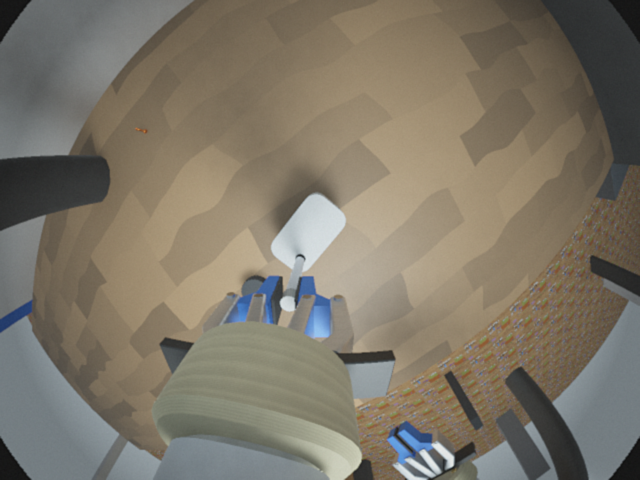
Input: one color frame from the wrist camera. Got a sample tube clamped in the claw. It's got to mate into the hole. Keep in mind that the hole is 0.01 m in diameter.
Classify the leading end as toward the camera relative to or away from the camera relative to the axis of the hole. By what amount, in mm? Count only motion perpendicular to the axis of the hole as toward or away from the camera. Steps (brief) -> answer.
Leading end at (299, 261), hole at (300, 258)
Gap along the axis ≈ 6.1 mm
Pushed straight in, it lands at (300, 258)
Its miss has a component of 0.0 px away from the camera
Scale that way ≈ 1.03 px/mm
Offset = 0.0 / 1.03 = 0.0 mm
=> 0.0 mm

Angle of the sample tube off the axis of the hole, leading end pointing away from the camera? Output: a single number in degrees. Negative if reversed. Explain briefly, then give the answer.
If it were straight, the sample tube would be seen about 20° from end-on
It's seen about 20° from end-on
Its rear end leans 20 - 20 = 0°
=> 0

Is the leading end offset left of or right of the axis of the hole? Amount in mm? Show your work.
Leading end at (299, 261), hole at (300, 258)
Gap along the axis ≈ 6.1 mm
Pushed straight in, it lands at (300, 258)
Its miss has a component of 0.0 px left
Scale that way ≈ 1.09 px/mm
Offset = 0.0 / 1.09 = 0.0 mm
=> 0.0 mm

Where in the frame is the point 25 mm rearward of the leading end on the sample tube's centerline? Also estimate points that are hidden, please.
(297, 271)

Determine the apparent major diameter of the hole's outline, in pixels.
11

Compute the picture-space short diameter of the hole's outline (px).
10

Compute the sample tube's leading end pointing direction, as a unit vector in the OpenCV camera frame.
[0.00, -0.25, 0.97]
